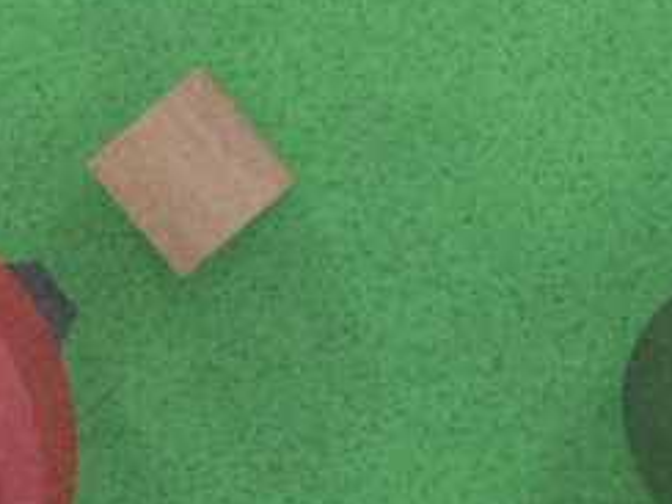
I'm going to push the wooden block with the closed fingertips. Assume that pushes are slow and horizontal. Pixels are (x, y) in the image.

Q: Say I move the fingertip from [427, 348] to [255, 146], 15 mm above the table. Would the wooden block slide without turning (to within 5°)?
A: No.
